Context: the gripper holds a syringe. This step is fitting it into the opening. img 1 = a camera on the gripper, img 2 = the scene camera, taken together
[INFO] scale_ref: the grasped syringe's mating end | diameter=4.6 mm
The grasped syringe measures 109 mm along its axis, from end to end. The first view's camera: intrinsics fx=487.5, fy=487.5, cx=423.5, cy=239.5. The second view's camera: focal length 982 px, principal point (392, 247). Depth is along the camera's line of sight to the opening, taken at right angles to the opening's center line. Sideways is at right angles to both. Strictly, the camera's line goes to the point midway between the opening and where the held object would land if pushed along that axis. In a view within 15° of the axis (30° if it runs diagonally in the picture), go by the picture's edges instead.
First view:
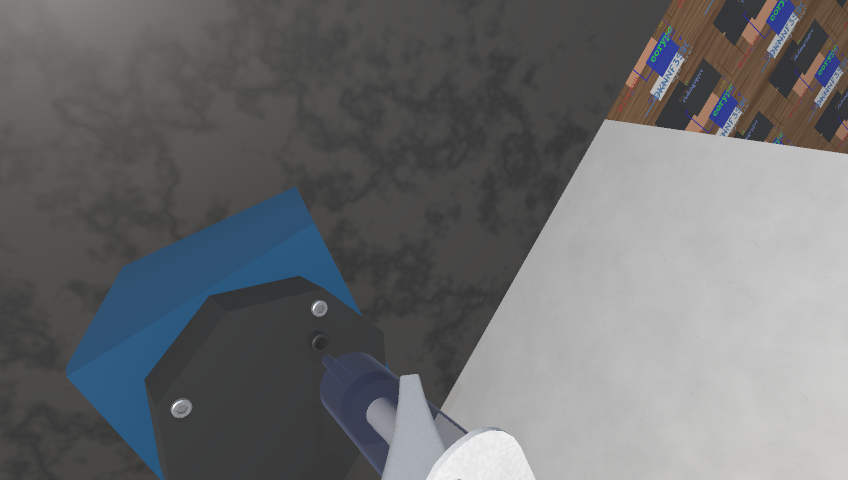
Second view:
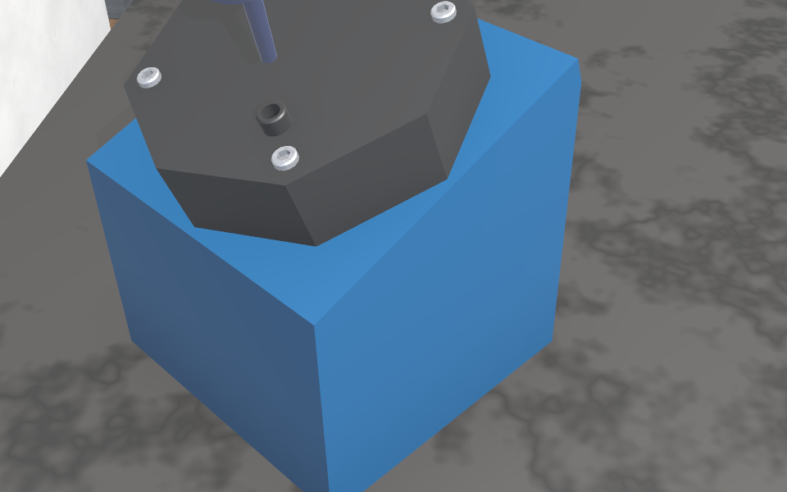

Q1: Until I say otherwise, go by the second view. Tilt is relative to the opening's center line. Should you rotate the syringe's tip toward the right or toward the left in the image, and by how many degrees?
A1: Toward the right, 7°
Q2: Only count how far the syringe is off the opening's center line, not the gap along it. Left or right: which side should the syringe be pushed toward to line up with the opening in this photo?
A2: left
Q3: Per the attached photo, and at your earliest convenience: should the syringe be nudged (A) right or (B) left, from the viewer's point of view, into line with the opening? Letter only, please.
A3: B
